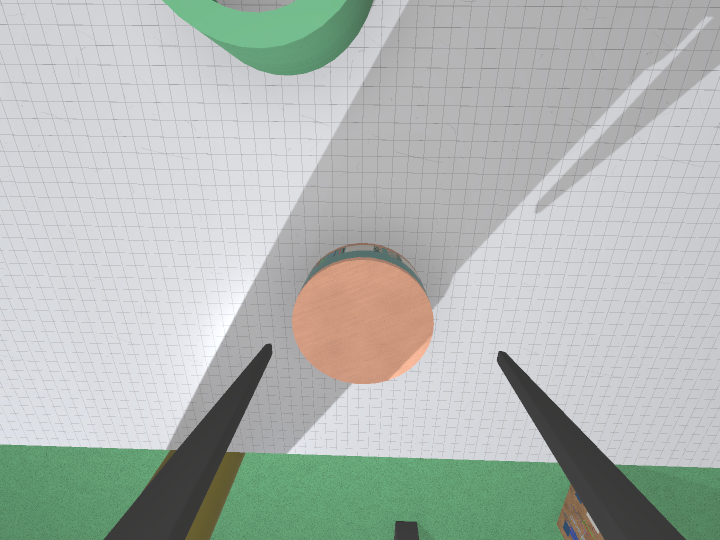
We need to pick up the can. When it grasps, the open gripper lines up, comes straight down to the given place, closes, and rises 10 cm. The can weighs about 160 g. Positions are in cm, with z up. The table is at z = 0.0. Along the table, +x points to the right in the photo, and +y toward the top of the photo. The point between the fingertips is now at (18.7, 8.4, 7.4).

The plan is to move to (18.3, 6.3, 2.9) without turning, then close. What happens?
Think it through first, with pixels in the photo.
Open fingertips: (289, 334) and (457, 339)
Their height above the table: 2.9 cm
Way in: clear.
The fingers overlap it by 0.6 cm from their tips.
Width at the pads: 8.2 cm
Once gripped, the pads press on it about 10° from head-on.
Weight: about 160 g
Center of mass: (362, 313), 1.1 cm horizontally from the middle of where it's gripped
The pads can hold that.
Answer: It's held firmly, and lifts cleanly.
